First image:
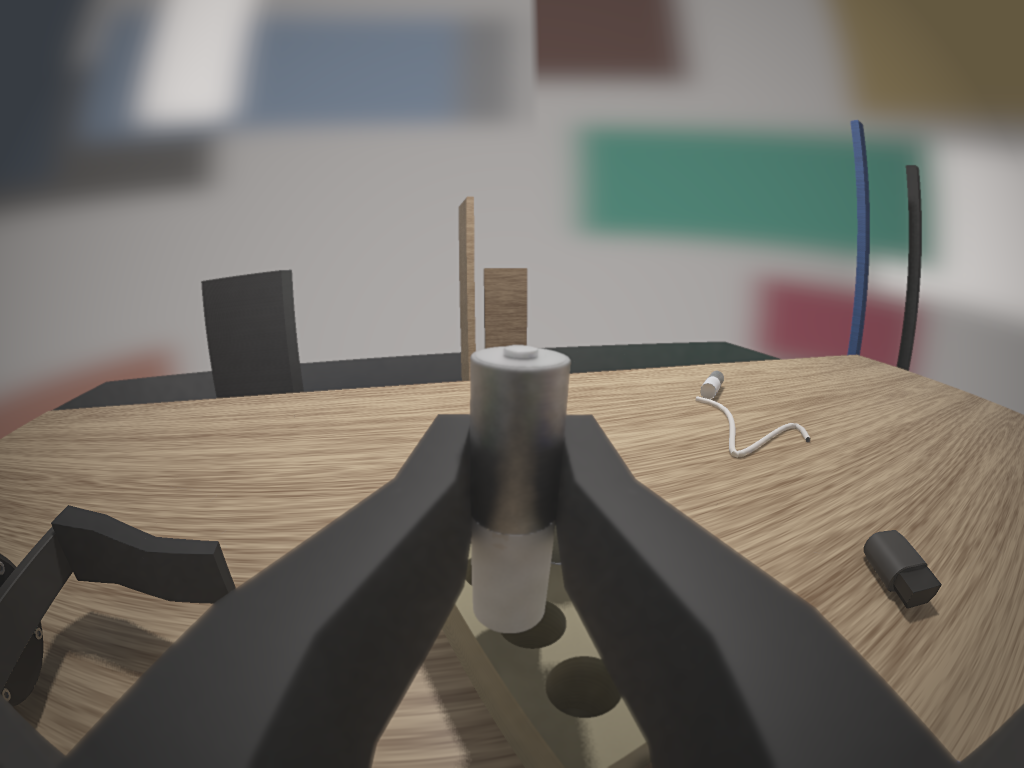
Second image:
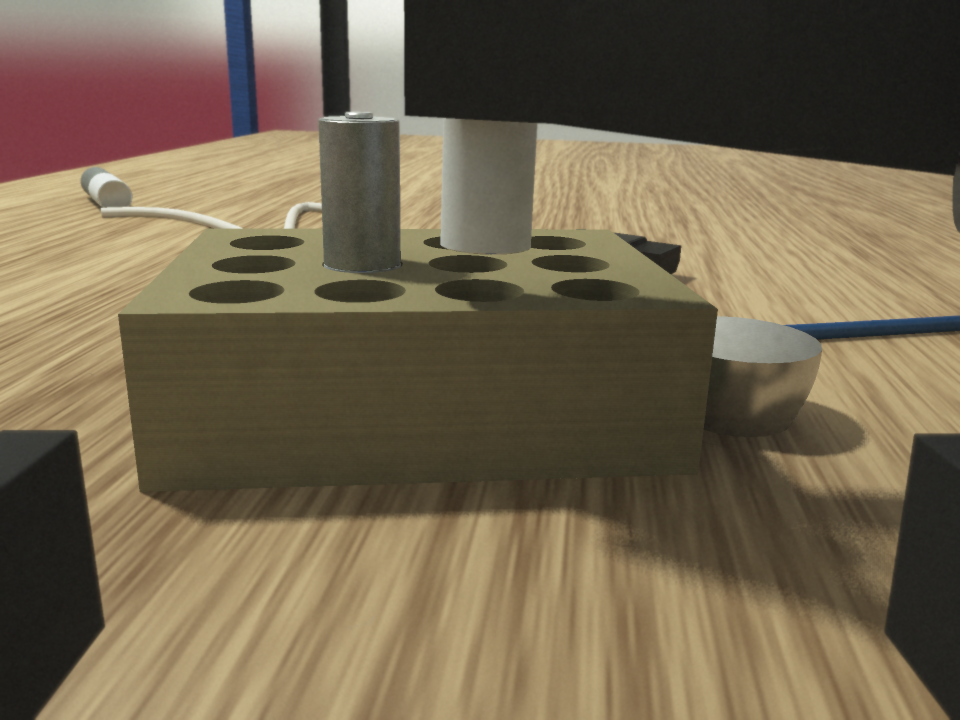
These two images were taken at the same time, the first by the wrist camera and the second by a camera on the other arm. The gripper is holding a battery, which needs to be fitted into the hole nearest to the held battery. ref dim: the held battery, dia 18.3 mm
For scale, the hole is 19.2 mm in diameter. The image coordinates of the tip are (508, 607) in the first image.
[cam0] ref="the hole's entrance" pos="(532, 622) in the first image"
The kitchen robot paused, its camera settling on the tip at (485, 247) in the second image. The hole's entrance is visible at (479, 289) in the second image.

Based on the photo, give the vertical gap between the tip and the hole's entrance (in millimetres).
10.8
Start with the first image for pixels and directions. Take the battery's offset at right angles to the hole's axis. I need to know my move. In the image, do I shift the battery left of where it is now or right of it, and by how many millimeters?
Right of it, 6.4 mm
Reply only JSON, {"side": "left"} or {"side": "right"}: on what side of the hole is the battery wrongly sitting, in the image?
{"side": "left"}
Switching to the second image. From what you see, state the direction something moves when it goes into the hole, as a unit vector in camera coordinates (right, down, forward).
[-0.02, 0.94, 0.33]
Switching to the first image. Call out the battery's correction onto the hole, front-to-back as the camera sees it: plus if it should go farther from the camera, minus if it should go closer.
+3.8 mm
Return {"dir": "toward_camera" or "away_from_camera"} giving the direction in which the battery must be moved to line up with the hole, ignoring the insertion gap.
{"dir": "away_from_camera"}
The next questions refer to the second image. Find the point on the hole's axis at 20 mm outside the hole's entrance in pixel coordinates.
(481, 196)
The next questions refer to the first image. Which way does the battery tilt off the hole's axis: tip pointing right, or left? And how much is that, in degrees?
2 degrees left
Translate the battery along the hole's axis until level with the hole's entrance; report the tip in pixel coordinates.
(508, 632)
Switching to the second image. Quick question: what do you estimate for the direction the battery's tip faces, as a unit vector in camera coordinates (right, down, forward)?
[-0.04, 0.95, 0.30]
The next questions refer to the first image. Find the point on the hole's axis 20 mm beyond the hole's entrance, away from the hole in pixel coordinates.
(534, 573)
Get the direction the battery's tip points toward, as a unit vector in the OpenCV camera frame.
[-0.03, 0.96, 0.28]
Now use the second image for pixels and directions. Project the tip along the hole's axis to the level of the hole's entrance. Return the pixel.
(484, 298)
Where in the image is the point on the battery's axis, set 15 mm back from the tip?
(488, 171)
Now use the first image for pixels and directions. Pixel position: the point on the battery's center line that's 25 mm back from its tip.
(512, 533)
